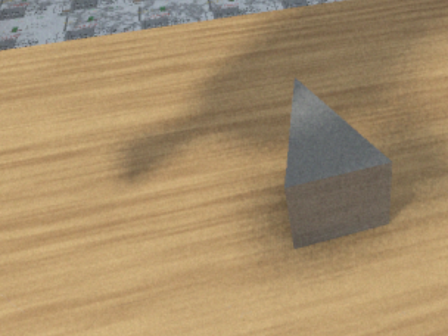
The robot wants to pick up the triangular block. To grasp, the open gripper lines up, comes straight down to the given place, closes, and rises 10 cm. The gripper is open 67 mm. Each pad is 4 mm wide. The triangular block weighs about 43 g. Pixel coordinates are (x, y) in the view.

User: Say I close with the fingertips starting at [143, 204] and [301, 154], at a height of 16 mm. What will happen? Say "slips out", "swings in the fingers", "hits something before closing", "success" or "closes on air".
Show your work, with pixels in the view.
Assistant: Way in: a finger hits the triangular block at [311, 119].
Answer: hits something before closing
